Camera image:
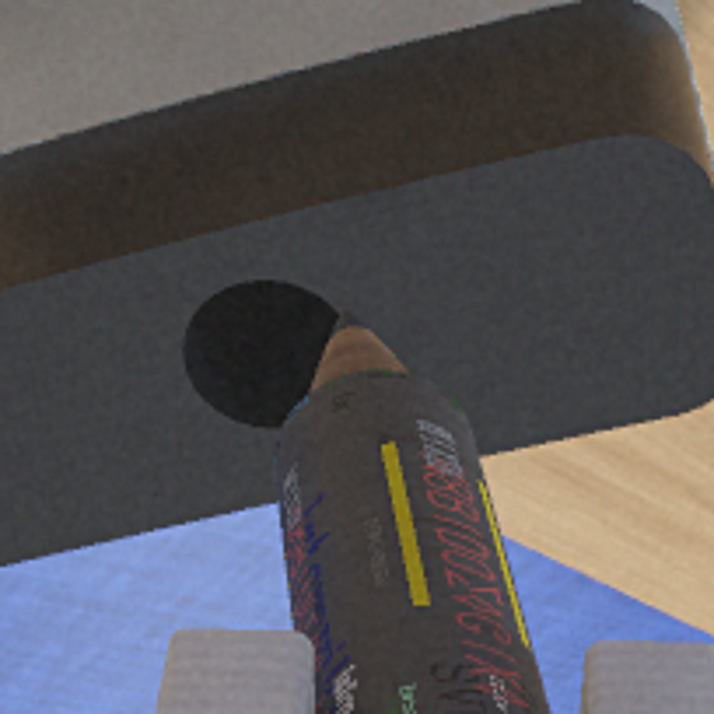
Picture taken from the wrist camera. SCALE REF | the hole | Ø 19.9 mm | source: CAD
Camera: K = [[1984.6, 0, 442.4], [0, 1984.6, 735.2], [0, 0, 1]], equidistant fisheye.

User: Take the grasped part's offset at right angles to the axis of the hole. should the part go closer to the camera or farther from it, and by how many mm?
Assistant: farther from the camera, 15 mm

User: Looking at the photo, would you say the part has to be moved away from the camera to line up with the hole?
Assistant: Yes

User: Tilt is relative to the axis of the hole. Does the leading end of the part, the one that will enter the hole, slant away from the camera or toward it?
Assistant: away

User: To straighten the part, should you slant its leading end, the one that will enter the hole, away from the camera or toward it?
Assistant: toward

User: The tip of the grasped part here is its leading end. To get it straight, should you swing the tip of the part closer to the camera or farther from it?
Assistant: closer

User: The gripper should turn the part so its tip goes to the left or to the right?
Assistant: So the tip goes to the right.

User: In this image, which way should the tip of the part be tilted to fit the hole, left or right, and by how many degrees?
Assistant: Right, 8 degrees

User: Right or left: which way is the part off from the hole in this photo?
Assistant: It's off to the right.

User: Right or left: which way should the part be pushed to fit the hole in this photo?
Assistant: It should be pushed to the left.

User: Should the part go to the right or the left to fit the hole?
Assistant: It should go to the left.
